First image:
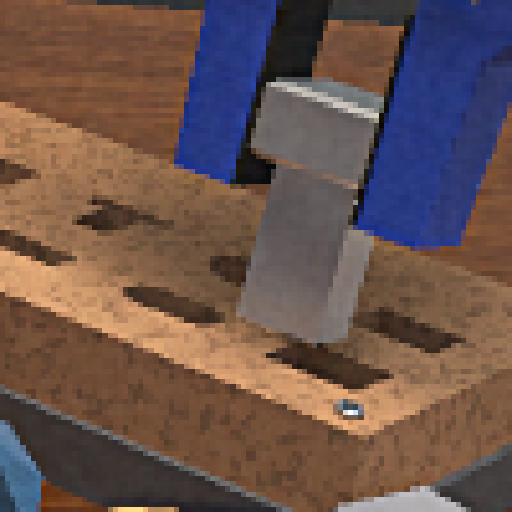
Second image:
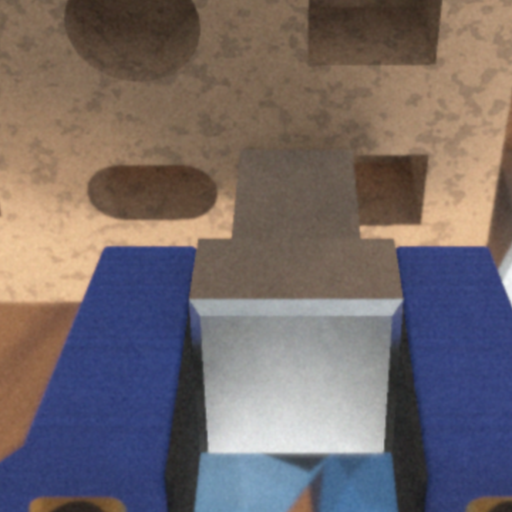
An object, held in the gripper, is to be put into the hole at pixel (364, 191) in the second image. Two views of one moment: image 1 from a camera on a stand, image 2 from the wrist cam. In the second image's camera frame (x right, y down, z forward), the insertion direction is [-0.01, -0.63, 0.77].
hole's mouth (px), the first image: (328, 365)
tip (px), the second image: (296, 183)
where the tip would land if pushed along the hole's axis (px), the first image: (287, 341)
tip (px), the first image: (289, 330)
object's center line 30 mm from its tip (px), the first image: (344, 131)
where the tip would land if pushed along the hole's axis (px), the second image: (295, 174)

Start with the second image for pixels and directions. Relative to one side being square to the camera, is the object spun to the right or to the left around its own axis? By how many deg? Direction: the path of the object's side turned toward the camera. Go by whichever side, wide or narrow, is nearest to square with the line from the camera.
0.0 degrees

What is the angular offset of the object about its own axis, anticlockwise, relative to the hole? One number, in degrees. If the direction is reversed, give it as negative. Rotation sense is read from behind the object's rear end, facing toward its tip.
0.0

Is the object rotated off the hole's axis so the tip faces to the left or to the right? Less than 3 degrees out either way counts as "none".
none

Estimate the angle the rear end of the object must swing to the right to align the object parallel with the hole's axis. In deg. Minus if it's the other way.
0.1
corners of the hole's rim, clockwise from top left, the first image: (263, 356), (303, 339), (394, 374), (355, 392)
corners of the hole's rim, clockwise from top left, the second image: (303, 155), (429, 154), (421, 225), (303, 226)

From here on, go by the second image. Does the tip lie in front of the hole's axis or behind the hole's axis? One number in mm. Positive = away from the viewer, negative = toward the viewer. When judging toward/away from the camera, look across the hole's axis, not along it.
-3.5

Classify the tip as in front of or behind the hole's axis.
in front
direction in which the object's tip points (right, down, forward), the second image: [0.00, -0.51, 0.86]
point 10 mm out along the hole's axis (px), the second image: (369, 247)
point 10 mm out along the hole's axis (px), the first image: (343, 301)

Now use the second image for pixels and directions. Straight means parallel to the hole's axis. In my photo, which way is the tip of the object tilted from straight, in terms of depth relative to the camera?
Away from the camera

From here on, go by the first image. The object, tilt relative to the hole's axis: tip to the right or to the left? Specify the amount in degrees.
left, 3.0 degrees

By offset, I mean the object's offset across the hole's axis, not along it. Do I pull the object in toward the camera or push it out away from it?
Pull it in toward the camera, 6.2 mm.

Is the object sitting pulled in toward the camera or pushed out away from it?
Pushed out away from the camera, 6.2 mm.

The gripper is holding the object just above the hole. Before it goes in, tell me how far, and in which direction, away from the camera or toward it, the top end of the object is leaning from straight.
8.2 degrees, away from the camera
